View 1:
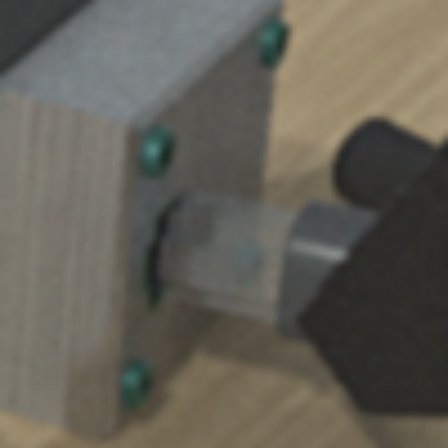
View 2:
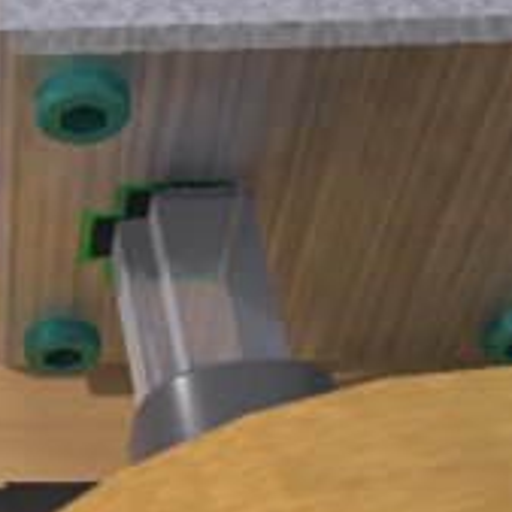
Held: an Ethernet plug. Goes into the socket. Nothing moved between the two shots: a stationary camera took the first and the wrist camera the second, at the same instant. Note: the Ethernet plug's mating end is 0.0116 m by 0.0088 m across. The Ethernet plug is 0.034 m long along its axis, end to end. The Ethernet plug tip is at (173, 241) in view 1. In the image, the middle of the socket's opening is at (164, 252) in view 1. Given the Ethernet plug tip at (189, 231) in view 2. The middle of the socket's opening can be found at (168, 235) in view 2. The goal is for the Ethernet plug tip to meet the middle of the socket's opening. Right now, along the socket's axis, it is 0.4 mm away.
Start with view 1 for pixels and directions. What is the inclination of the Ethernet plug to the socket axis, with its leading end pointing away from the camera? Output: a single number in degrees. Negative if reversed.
-5

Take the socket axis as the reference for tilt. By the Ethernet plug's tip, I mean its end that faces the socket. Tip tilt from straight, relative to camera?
5° toward the camera.

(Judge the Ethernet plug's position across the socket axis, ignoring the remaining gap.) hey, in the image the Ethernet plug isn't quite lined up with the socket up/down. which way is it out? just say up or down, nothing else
up

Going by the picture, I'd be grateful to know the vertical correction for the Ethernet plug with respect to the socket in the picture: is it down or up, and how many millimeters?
Down, 1.6 mm

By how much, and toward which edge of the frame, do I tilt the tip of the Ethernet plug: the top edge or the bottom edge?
3° toward the top edge

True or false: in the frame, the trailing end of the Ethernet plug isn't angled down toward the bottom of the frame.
True

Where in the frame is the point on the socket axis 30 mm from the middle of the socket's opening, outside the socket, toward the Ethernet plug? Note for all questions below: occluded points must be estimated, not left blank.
(398, 317)

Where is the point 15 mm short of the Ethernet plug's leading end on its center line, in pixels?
(292, 268)

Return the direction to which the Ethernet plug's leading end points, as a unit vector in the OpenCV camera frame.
[-0.94, -0.24, 0.23]

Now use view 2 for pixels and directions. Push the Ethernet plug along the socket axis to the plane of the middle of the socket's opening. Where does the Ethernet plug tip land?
(188, 226)

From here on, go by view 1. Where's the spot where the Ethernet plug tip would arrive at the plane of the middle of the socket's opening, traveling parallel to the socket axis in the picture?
(169, 240)

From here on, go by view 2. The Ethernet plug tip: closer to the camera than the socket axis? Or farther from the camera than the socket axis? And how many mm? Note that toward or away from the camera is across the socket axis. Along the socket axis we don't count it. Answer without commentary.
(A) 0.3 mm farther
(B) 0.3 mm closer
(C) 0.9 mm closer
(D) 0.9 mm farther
C
